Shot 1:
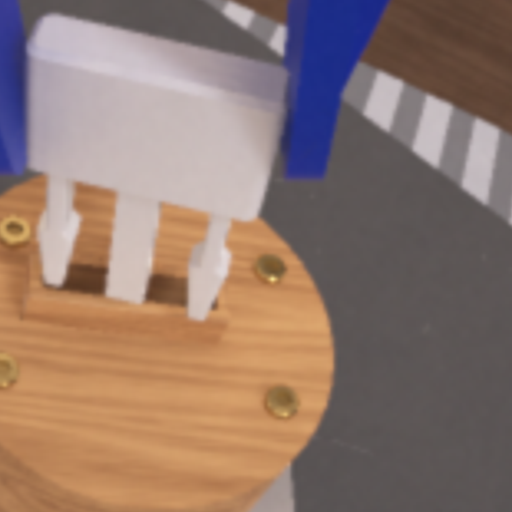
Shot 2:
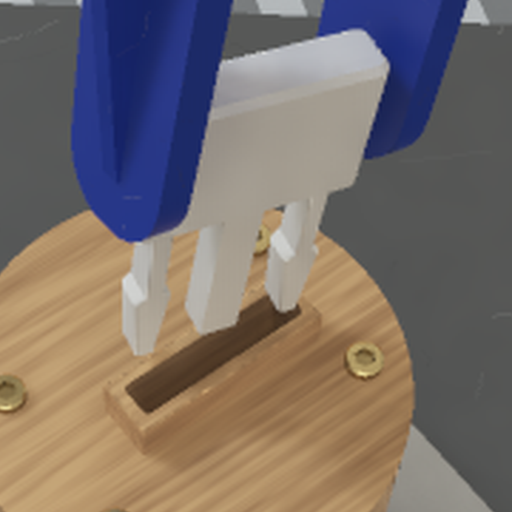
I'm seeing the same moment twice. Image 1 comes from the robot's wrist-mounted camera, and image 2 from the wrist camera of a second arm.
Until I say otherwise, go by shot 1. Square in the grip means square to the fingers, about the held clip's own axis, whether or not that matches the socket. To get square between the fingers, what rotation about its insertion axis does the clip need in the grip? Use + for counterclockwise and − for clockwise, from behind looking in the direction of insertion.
10°
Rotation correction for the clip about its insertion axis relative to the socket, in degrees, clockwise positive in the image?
-13
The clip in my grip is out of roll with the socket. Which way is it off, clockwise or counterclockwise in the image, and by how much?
Clockwise, by 13°.
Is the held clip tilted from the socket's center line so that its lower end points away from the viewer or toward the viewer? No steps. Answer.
away
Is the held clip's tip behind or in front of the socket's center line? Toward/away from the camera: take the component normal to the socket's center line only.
in front
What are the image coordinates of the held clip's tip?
[127, 288]
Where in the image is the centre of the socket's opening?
[131, 285]
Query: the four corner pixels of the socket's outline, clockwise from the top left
[43, 258], [216, 282], [218, 311], [41, 287]
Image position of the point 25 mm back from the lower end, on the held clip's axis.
[141, 193]
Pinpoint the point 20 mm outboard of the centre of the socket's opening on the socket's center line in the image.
[159, 214]
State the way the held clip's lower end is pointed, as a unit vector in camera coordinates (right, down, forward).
[-0.14, 0.66, 0.74]
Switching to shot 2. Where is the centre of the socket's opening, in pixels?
[214, 349]
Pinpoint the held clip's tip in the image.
[209, 317]
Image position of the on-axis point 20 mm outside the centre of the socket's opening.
[219, 278]
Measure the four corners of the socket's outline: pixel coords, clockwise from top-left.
[122, 387], [280, 285], [304, 312], [146, 416]
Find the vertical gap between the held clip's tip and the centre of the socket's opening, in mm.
3.6
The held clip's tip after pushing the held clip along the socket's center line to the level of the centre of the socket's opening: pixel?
[209, 329]
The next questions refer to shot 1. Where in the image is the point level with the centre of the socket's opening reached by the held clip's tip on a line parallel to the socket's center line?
[122, 299]
